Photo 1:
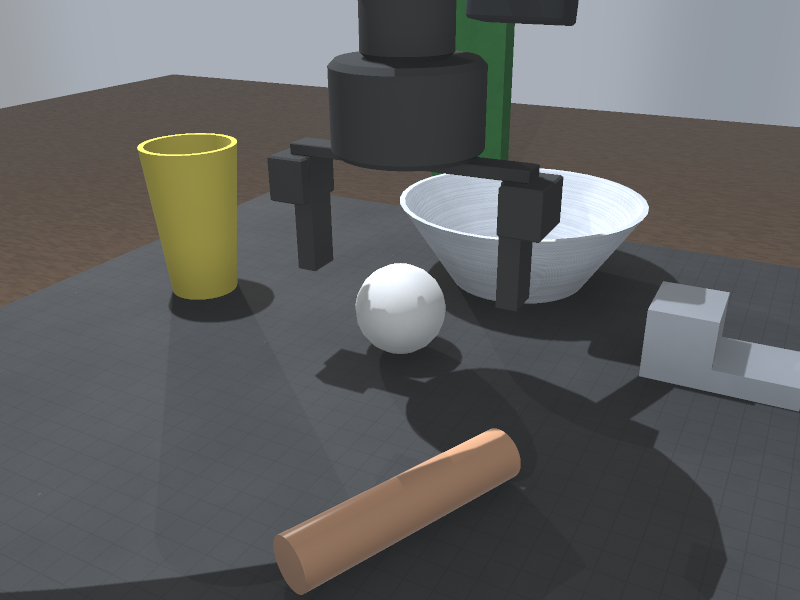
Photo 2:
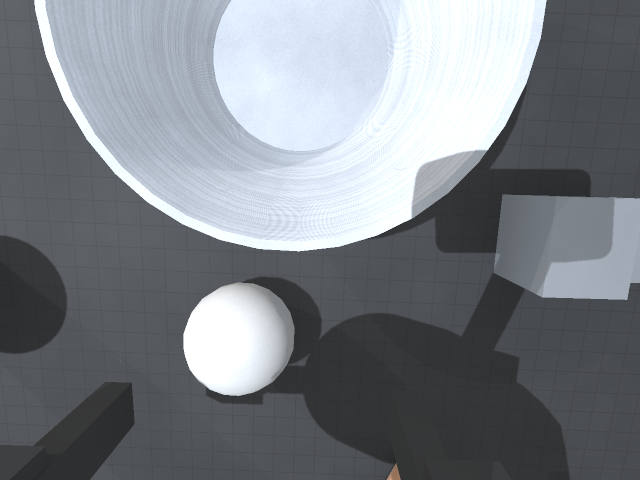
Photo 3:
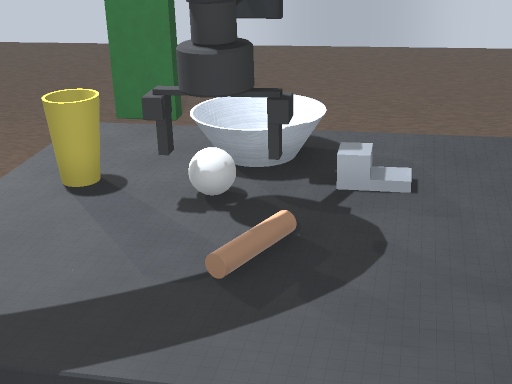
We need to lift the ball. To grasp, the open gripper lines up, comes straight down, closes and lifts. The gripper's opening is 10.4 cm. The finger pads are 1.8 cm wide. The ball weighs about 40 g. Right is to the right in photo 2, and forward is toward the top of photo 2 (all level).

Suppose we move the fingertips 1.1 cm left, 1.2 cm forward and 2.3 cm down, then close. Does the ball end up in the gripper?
Yes.

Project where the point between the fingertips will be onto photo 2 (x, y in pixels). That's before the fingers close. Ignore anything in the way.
(245, 350)

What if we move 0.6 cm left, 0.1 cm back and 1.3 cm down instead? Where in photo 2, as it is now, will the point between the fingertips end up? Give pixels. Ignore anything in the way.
(253, 390)

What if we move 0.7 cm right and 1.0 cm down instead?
(282, 392)

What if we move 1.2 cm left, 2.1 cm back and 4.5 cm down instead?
(255, 387)

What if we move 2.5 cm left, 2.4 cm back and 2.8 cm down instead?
(222, 413)

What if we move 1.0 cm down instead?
(265, 392)

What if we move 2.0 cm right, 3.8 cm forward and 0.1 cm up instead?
(310, 319)
